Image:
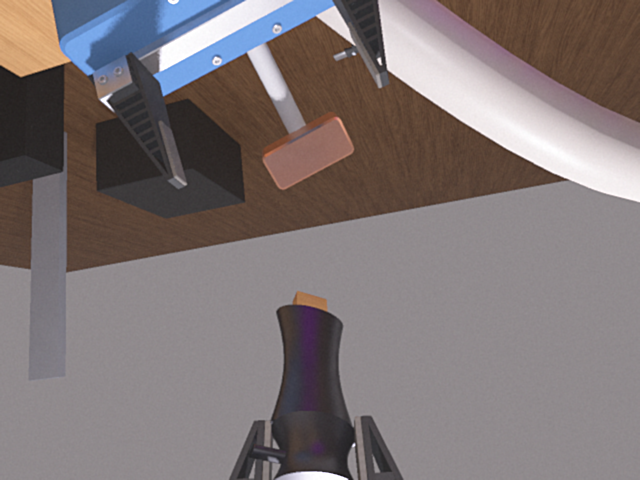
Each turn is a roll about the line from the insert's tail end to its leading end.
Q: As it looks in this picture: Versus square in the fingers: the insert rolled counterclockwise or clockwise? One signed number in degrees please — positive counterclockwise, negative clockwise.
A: -22
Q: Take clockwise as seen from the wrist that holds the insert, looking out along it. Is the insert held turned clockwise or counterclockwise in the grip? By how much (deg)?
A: 22° clockwise
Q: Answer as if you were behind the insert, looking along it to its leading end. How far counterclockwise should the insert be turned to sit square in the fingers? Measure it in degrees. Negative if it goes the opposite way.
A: +22
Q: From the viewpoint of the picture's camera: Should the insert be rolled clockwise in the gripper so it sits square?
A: No
